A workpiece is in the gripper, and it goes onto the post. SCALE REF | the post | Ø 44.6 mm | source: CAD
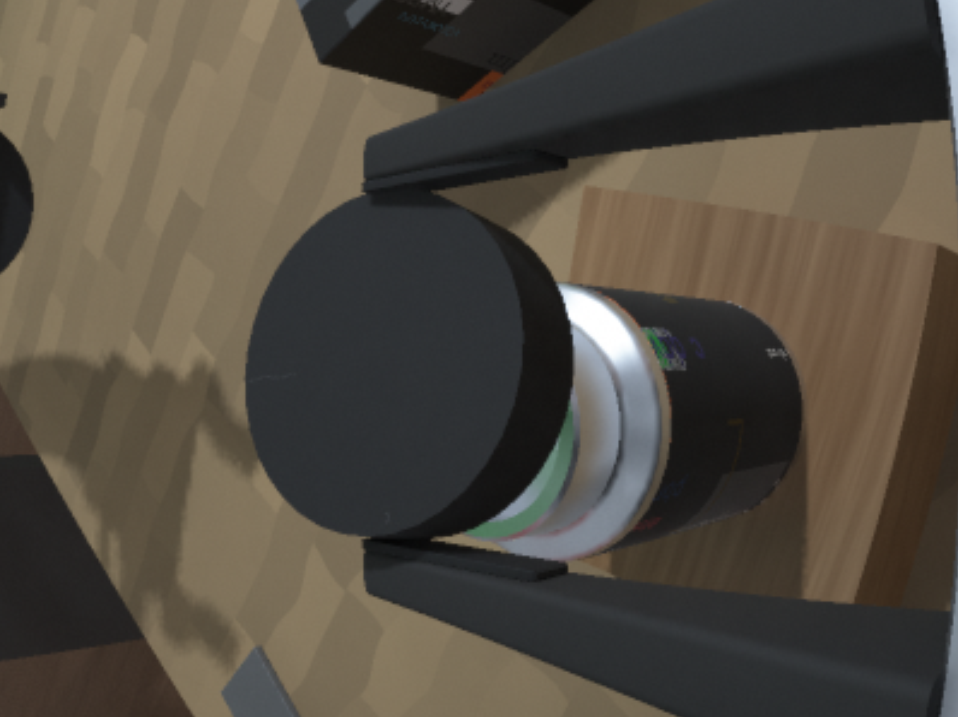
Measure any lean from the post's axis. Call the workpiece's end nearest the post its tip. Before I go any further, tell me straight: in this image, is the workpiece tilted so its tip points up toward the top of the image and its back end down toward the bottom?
No
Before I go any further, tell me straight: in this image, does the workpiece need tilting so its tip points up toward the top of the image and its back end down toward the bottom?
Yes
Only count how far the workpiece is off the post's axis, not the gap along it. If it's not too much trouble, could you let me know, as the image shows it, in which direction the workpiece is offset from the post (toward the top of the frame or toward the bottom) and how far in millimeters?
Toward the top of the frame, 9 mm
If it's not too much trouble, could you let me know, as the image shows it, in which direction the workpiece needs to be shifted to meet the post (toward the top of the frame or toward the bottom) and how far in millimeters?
Toward the bottom of the frame, 9 mm
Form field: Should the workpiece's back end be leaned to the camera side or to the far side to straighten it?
The back end should be leaned 8° to the far side.
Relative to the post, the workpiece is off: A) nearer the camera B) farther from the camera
A
